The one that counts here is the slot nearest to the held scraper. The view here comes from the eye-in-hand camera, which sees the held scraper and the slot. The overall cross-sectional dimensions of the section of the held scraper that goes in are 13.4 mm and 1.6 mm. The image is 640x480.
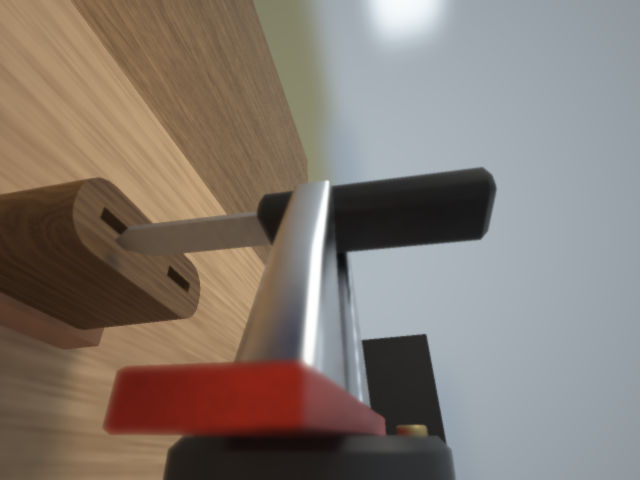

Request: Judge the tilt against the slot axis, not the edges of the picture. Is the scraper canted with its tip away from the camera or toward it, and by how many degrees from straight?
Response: Tip away from the camera, 2°
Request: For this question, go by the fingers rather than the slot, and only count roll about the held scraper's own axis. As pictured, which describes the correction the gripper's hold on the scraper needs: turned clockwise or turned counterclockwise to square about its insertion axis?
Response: It needs to be turned counterclockwise.
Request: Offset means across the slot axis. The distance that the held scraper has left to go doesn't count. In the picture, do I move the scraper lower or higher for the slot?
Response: Move it higher in the picture.
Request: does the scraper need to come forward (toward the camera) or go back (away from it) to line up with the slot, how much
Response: back, 4.0 mm
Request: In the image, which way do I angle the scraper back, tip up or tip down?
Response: Tip down
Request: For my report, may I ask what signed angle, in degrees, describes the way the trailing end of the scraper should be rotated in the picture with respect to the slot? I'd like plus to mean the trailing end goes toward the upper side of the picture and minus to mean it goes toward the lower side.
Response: +2°
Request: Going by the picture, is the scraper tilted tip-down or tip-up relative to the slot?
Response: tip-up
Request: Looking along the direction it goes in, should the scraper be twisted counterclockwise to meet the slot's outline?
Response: Yes.
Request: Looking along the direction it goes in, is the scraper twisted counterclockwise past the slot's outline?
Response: No.
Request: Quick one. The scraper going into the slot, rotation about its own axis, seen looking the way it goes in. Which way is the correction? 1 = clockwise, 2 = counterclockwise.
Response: 2
